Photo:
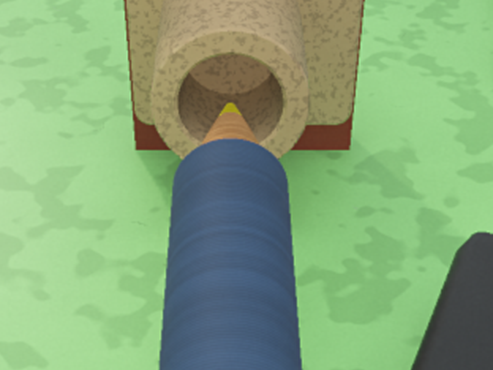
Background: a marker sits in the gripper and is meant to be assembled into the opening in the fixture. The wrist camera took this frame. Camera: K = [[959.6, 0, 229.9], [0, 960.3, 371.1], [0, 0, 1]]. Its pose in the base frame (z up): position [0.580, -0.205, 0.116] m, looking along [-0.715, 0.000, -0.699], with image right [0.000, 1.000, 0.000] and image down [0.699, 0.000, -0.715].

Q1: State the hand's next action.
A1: It's lined up and straight, so slide it straight in.
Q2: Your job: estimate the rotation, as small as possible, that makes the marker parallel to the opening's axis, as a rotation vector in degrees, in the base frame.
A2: [0, 0, 0]
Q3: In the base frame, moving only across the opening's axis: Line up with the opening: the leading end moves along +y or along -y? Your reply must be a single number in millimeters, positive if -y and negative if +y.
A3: 0
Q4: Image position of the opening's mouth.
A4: (230, 106)
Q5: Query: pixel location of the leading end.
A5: (230, 107)
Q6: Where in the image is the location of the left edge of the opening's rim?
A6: (177, 106)
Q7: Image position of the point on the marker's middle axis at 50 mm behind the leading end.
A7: (230, 286)
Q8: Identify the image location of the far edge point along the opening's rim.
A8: (230, 152)
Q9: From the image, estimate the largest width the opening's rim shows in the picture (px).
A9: 106 px
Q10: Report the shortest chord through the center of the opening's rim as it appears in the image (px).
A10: 96 px
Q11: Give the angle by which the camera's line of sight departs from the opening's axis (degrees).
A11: 29°
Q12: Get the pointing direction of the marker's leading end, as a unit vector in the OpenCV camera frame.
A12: [0.00, -0.70, 0.72]
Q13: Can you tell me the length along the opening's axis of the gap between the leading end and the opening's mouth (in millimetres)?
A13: 0 mm
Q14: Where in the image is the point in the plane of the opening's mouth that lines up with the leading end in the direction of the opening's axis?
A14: (230, 107)
